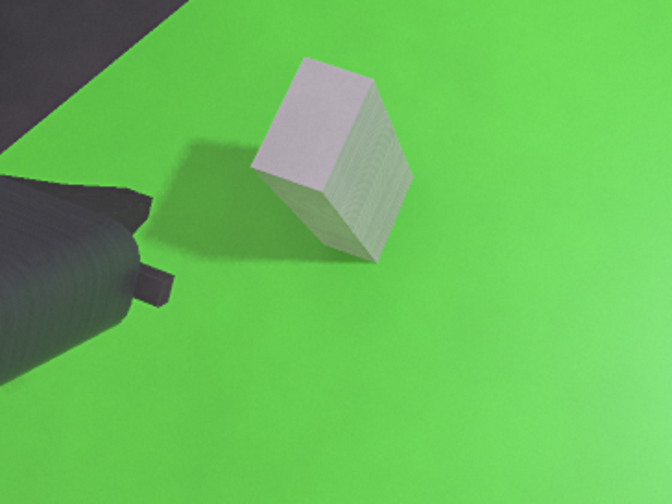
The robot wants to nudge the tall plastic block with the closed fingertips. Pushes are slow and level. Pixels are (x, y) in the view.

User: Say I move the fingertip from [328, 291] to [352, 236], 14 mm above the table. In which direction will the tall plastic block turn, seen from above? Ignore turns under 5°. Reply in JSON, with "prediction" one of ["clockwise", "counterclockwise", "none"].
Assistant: {"prediction": "none"}
